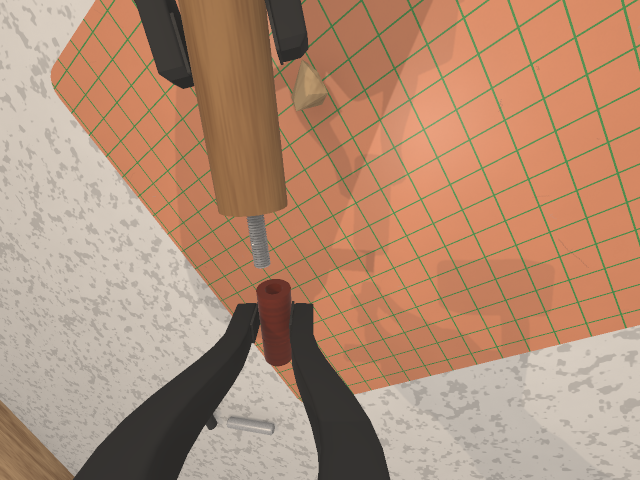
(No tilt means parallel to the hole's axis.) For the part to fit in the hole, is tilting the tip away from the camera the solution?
Yes

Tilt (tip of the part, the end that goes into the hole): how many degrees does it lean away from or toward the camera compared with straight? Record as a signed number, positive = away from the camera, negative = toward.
-5°

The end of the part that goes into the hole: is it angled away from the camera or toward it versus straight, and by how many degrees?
Toward the camera, 5°

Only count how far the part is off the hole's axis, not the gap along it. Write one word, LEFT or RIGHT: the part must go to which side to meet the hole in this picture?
RIGHT

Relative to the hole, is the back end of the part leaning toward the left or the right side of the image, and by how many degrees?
Toward the left side, 2 degrees

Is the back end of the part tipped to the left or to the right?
left

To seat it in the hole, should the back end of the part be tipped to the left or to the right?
right
